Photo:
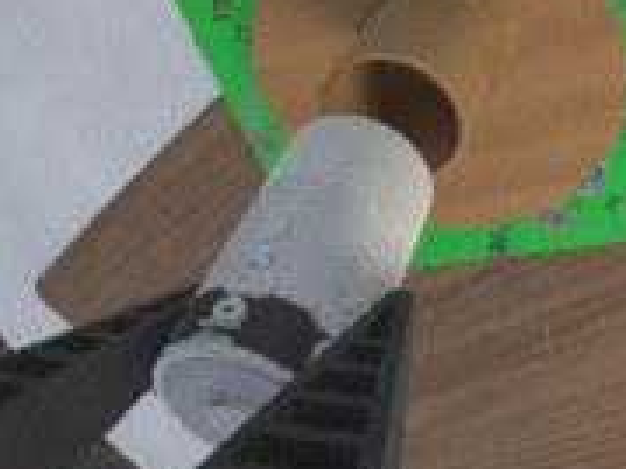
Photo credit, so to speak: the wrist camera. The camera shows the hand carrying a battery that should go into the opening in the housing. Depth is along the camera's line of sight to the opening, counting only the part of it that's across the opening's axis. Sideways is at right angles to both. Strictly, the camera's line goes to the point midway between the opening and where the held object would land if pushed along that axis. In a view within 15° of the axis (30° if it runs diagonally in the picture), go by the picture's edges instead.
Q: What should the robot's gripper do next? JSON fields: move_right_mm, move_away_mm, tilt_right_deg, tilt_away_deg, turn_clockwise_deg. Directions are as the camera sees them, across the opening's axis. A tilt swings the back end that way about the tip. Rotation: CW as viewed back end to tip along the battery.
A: {"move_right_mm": 0.2, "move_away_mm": -0.1, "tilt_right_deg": 0, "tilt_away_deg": 0, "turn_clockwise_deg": 0}

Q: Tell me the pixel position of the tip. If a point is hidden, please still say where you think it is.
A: [359, 178]

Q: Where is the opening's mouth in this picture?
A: [390, 122]

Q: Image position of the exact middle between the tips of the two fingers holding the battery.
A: [311, 294]

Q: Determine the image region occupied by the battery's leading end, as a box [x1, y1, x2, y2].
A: [289, 113, 433, 236]

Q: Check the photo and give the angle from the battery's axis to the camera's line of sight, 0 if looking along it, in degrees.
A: 43

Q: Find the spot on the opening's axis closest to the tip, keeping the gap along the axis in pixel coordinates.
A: [360, 178]

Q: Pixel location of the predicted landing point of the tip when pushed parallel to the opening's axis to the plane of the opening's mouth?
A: [389, 122]

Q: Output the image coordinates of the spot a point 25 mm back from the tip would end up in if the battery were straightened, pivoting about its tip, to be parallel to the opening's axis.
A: [306, 280]
